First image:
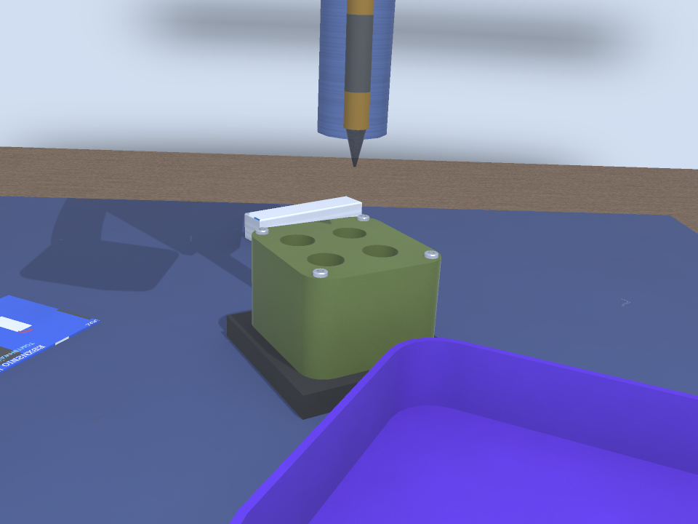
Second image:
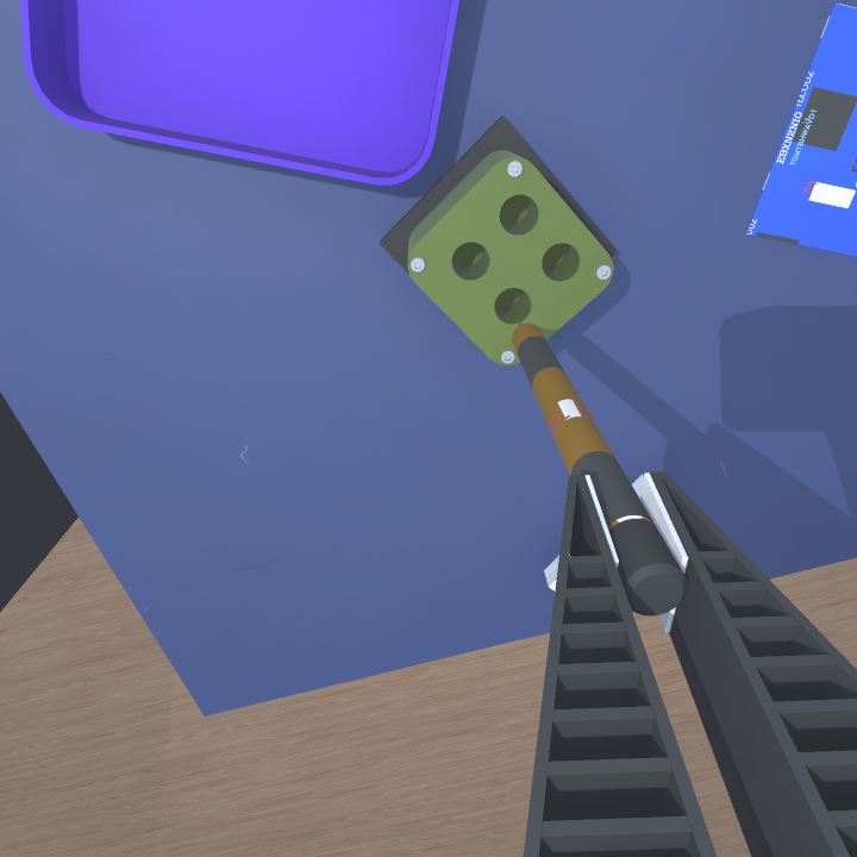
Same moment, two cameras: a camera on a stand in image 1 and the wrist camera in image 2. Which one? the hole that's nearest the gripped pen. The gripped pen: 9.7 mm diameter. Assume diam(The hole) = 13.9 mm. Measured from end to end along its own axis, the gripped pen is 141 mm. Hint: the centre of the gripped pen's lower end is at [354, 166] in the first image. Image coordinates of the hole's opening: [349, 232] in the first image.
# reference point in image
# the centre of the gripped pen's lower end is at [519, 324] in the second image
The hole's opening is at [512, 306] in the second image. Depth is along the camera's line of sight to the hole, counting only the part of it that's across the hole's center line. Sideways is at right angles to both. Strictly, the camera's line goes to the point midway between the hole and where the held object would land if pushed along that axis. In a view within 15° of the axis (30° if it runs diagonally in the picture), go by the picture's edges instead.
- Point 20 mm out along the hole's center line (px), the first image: [351, 184]
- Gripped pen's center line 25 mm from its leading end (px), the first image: [357, 101]
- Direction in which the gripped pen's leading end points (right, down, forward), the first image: [-0.03, 0.93, 0.37]
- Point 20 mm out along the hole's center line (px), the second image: [520, 321]
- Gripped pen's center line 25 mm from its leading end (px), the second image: [531, 347]
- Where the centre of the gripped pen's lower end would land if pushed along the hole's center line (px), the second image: [509, 302]
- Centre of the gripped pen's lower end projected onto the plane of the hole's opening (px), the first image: [351, 234]
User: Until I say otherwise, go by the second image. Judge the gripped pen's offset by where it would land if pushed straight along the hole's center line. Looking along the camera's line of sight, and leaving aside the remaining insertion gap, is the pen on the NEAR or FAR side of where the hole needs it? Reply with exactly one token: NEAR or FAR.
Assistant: NEAR
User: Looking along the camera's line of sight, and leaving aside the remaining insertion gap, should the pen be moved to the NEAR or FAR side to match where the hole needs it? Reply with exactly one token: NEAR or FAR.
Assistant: FAR
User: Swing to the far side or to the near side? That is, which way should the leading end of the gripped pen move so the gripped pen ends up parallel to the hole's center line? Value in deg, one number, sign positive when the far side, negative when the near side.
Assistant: 0
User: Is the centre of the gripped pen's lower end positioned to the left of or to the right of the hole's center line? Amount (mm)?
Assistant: 0.5 mm left
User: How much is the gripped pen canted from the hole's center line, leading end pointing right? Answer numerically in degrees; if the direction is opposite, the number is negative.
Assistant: -1
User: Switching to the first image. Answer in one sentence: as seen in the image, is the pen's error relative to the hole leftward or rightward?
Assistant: Its error is rightward.
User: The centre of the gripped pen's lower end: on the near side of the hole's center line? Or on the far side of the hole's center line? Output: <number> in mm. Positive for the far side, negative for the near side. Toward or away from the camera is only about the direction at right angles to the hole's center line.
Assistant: -1.5
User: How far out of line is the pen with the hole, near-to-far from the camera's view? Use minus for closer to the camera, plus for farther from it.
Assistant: -1.5 mm
